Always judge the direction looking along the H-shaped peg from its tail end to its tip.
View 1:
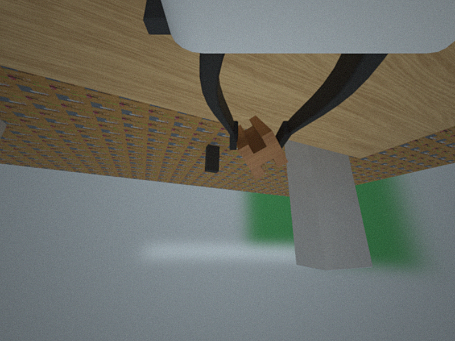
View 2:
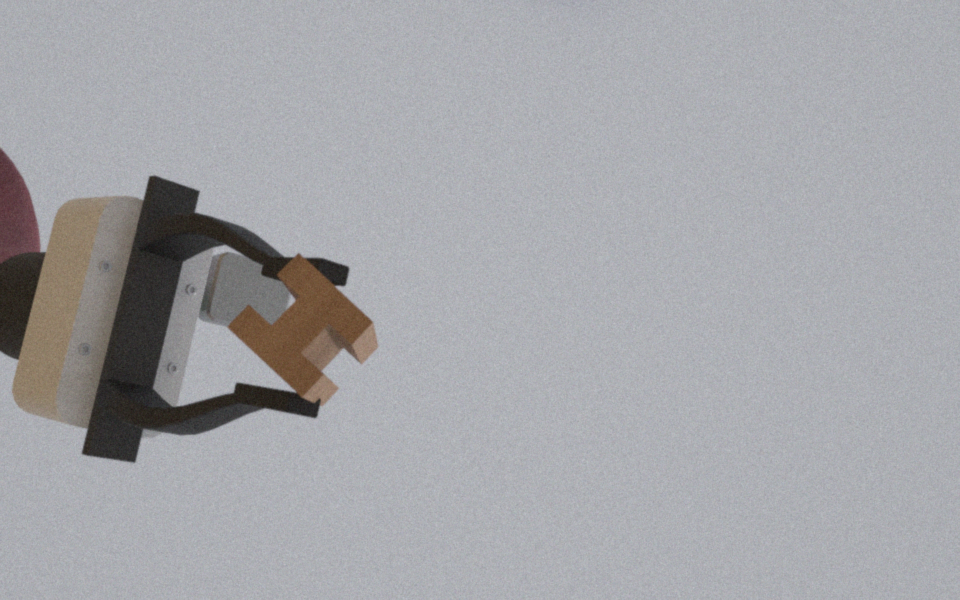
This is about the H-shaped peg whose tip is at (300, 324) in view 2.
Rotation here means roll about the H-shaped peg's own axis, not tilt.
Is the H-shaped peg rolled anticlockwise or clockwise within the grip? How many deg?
Anticlockwise, 31 degrees

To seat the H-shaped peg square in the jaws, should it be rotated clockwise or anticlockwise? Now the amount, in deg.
Clockwise, 31 degrees

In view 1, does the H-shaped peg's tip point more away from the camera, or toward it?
Away
